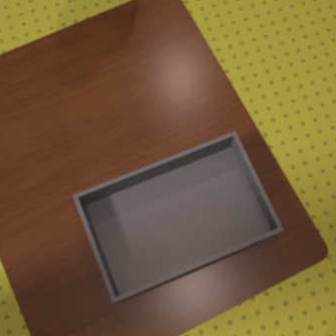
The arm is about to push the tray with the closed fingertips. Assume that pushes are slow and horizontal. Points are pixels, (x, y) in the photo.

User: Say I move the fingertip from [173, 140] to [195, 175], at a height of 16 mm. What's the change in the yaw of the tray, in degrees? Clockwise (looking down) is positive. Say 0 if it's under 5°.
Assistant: 14
